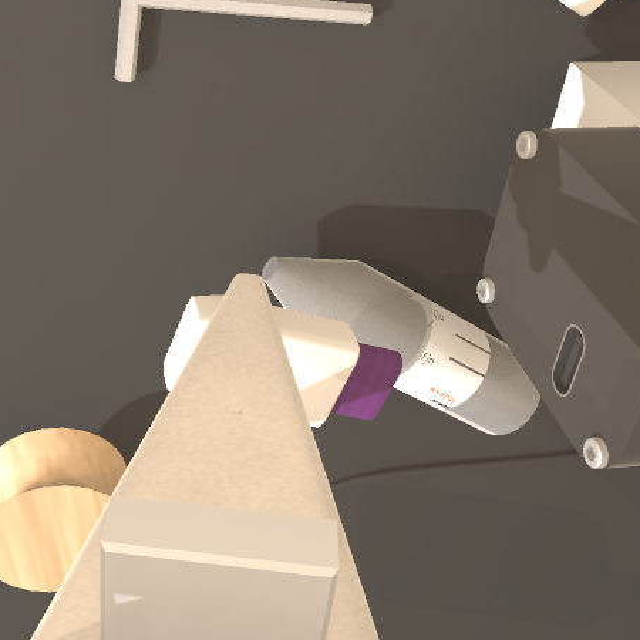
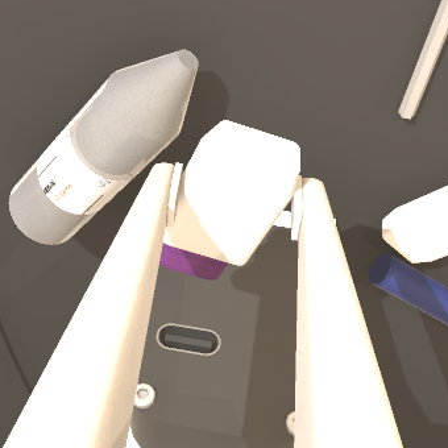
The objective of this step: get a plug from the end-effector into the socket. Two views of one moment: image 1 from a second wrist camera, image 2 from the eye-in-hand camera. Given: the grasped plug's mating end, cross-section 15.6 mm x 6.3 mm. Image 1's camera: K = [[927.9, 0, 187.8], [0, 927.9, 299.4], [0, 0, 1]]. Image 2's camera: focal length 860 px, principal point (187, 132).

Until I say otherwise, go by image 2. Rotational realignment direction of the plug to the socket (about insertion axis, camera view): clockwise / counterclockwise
clockwise
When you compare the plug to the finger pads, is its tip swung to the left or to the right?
left
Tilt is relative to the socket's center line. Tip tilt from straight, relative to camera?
2.7° away from the camera.
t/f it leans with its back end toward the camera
true
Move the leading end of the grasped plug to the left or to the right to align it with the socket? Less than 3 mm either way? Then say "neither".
neither
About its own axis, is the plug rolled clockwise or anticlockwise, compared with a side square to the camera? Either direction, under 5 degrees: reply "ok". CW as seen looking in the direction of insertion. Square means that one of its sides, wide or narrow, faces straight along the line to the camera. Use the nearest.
anticlockwise
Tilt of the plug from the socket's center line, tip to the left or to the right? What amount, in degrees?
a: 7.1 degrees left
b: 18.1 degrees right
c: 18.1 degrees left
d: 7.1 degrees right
c
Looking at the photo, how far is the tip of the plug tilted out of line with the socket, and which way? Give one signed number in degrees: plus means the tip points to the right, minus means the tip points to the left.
-18.1°
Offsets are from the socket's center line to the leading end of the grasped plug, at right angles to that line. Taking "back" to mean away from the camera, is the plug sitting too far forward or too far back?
too far forward
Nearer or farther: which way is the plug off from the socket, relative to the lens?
Nearer
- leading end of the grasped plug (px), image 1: (383, 386)
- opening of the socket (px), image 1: (568, 361)
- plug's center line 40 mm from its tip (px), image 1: (191, 345)
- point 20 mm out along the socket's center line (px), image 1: (474, 366)
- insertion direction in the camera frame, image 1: [0.99, -0.05, 0.13]
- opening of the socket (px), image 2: (188, 339)
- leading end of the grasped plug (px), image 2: (188, 262)
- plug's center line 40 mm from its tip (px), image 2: (254, 154)
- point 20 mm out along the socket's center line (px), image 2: (188, 296)
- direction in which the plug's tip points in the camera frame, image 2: [-0.31, 0.62, 0.72]
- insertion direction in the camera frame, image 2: [-0.01, 0.69, 0.72]
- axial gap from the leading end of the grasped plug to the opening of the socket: 40.6 mm
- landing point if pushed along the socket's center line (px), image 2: (187, 354)
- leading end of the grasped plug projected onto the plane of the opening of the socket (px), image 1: (579, 373)
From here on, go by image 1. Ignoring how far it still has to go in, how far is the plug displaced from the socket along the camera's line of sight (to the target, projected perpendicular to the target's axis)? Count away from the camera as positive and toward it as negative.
-3.7 mm
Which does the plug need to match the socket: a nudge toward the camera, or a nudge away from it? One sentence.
It needs a nudge away from the camera.
